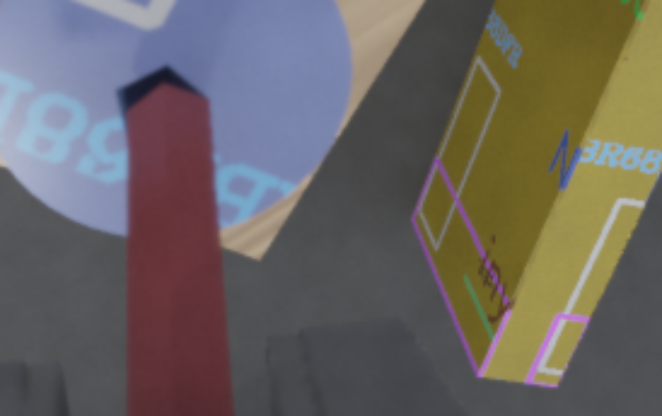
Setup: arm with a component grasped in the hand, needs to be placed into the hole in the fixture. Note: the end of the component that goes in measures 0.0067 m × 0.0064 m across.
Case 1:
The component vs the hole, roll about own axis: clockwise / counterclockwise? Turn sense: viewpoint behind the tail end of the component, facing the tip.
counterclockwise
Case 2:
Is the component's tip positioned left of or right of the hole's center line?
right
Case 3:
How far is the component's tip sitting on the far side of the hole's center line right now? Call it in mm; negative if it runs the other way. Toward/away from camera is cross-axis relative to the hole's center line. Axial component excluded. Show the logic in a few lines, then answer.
Tip at (170, 115), hole at (160, 107)
Gap along the axis ≈ 3.5 mm
Pushed straight in, it lands at (167, 93)
Its miss has a component of 12.8 px closer to the camera
Scale that way ≈ 10.32 px/mm
Offset = 12.8 / 10.32 = 1.2 mm
Final answer: -1.2
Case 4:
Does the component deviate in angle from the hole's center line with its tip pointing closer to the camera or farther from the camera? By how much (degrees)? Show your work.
If it were straight, the component would be seen about 31° from end-on
It's seen about 44° from end-on
Its tail end leans 44 - 31 = 13° farther from the camera, so its tip points closer to the camera
Final answer: closer, 13°
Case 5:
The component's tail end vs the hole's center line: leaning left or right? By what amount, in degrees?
left, 4°
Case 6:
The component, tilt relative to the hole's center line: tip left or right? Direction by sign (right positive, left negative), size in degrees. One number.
4
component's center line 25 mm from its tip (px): (181, 383)
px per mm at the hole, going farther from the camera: 10.3
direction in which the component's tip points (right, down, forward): [-0.02, -0.64, 0.77]
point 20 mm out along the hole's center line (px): (177, 254)
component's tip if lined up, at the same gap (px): (162, 129)
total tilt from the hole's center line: 13°
